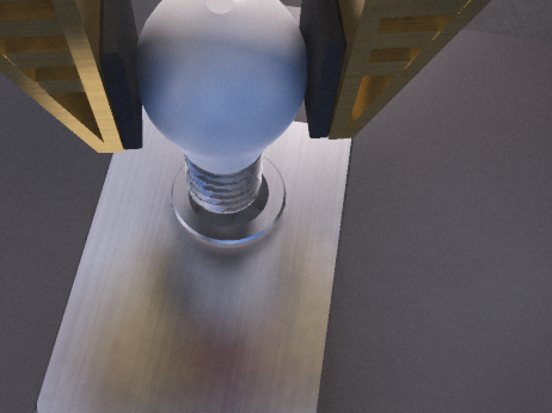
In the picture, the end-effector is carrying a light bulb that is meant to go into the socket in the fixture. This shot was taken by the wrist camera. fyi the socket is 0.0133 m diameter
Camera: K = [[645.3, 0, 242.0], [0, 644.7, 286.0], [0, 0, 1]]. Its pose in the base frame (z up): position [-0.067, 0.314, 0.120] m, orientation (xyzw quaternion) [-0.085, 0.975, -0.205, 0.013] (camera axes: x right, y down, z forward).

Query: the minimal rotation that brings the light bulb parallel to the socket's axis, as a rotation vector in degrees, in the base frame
[0, 0, 0]

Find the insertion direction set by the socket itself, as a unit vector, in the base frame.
[0.00, 0.00, -1.00]

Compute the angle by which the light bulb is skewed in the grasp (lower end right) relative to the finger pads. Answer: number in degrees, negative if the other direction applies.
0

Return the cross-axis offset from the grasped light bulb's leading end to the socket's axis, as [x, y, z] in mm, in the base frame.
[-0.6, -0.1, 0.0]

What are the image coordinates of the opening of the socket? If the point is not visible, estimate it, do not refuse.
[228, 191]

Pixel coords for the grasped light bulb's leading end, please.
[224, 183]

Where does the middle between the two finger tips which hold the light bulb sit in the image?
[222, 97]

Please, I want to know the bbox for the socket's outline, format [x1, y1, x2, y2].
[188, 158, 268, 227]

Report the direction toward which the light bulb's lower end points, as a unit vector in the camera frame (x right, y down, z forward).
[-0.01, 0.40, 0.92]

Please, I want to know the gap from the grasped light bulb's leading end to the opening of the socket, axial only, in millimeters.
2.4 mm

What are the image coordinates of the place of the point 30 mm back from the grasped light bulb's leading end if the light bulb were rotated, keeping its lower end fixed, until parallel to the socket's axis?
[220, 45]

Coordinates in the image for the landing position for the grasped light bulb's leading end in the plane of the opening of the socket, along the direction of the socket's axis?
[224, 191]
